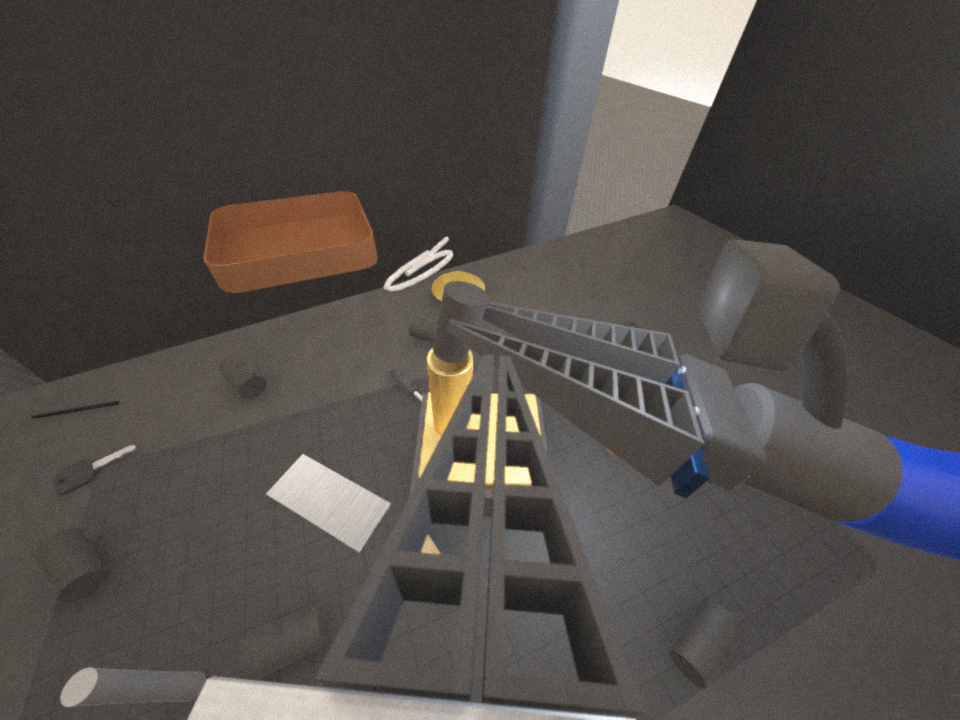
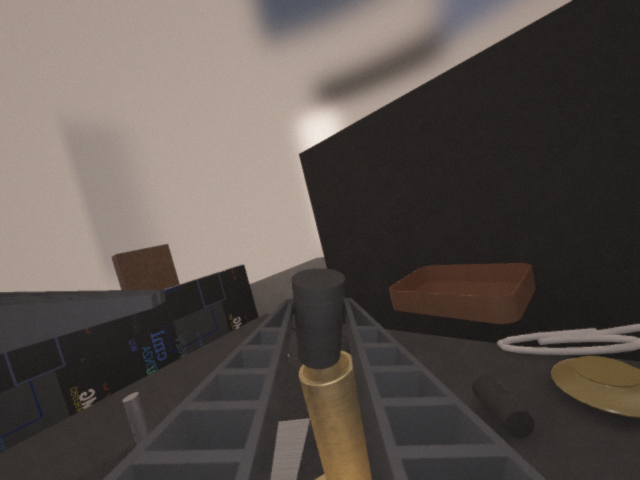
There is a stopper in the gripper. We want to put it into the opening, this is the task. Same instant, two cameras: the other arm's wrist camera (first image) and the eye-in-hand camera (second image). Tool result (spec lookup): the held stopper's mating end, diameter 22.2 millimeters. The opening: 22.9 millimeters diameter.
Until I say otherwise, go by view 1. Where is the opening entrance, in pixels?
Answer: (450, 357)
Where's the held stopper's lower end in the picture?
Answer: (450, 351)
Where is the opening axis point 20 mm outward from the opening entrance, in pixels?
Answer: (449, 333)
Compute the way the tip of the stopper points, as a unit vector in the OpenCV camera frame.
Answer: [-0.27, 0.76, 0.60]
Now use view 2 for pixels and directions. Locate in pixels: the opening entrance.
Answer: (325, 365)
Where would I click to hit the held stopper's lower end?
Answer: (319, 353)
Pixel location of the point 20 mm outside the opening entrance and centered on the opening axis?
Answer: (315, 326)
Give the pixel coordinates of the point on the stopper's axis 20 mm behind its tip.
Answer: (318, 316)
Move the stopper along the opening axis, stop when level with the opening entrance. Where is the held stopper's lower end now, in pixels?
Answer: (322, 367)
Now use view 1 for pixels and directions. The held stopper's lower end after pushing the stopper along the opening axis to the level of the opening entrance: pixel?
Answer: (450, 359)
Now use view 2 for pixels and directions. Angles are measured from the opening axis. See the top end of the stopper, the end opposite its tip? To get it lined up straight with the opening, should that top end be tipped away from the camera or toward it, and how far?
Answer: Away from the camera, 12 degrees.
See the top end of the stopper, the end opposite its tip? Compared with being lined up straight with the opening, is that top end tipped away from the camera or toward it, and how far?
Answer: Toward the camera, 12 degrees.
